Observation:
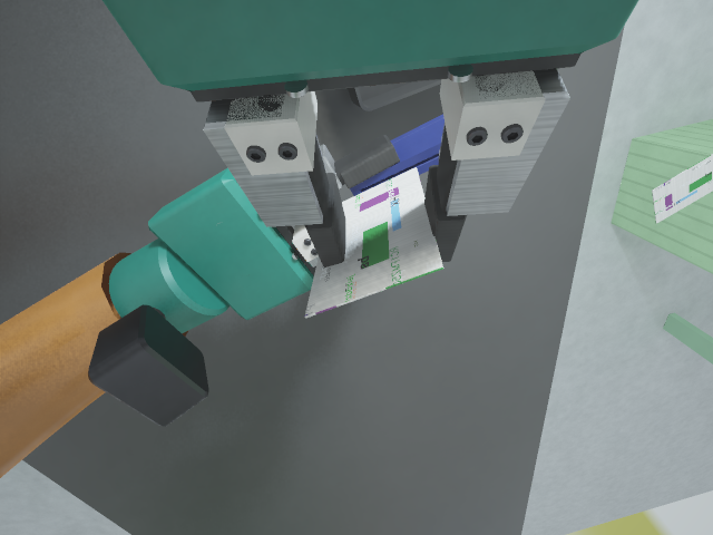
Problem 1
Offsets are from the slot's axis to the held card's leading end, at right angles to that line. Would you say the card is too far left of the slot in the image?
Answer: Yes
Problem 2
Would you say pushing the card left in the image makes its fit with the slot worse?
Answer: Yes
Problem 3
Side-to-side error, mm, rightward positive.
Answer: -19.1 mm
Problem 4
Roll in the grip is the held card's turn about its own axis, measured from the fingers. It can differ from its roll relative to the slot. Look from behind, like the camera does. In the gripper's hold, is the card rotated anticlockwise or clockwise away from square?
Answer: It's rotated anticlockwise by 23 degrees.
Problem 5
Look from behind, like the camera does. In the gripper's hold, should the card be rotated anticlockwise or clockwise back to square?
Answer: It should be rotated clockwise by 23 degrees.
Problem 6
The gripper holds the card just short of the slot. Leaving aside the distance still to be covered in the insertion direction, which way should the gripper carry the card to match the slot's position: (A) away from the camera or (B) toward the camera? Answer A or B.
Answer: B
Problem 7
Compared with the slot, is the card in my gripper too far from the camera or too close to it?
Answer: It's too far from the camera.
